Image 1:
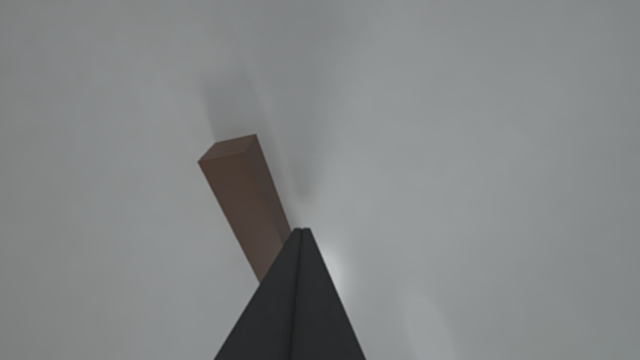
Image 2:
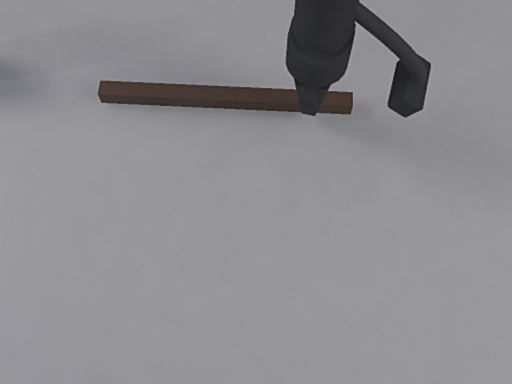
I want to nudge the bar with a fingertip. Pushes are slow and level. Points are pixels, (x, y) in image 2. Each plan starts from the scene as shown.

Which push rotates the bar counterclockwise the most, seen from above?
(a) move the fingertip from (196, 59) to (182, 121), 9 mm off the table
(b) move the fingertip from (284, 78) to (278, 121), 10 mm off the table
(a)

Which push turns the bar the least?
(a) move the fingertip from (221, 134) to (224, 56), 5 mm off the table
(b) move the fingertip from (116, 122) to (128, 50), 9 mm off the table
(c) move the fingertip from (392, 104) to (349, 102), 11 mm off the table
(c)

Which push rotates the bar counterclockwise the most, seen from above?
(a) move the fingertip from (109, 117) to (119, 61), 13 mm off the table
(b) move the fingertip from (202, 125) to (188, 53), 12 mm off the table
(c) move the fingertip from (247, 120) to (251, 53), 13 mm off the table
(c)
